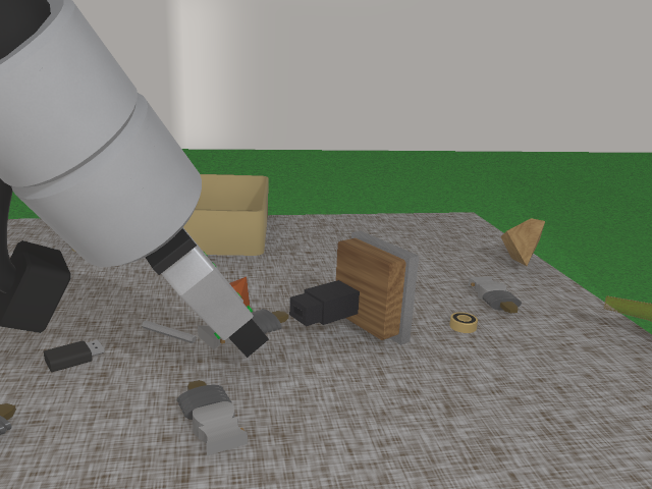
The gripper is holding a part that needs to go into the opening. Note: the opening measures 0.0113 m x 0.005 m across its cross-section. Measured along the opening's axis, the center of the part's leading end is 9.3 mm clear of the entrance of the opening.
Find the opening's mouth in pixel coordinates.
(297, 311)

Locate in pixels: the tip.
(286, 314)

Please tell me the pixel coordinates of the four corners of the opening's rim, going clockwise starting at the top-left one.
(293, 305), (302, 311), (302, 318), (293, 311)

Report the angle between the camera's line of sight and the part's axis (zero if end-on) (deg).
60°

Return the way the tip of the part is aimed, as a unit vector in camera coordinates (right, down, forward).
[0.80, -0.17, 0.58]

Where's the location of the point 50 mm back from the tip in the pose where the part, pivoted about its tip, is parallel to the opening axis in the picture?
(222, 333)

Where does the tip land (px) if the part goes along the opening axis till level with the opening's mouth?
(297, 311)

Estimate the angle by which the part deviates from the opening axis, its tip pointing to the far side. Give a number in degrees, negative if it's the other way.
0

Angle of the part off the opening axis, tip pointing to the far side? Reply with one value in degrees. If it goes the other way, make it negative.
0

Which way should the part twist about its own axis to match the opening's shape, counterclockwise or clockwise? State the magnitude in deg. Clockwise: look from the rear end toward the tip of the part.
Can't tell exactly from this view: somewhere between 11° clockwise and 19° counterclockwise. I'd look again from closer, or from another side.

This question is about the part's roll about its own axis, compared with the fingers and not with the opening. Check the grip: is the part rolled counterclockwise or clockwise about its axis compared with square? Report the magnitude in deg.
Hard to tell from this view: somewhere between 8° clockwise and 22° counterclockwise. I'd look again from closer, or from another side.

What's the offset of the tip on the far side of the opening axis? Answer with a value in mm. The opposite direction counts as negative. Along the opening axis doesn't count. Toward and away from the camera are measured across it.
1

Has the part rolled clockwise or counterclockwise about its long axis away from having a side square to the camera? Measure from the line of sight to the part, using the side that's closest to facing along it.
Clockwise

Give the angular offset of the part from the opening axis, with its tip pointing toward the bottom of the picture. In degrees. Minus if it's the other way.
1
